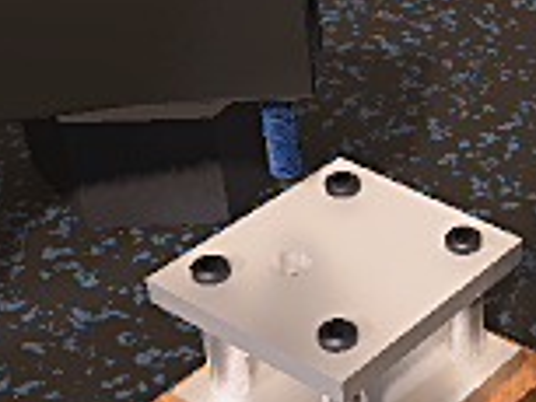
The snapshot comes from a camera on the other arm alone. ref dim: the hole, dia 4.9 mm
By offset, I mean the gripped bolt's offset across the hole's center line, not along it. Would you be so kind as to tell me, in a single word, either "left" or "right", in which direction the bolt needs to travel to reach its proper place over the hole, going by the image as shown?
left

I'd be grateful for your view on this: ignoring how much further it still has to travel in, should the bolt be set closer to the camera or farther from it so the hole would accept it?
closer
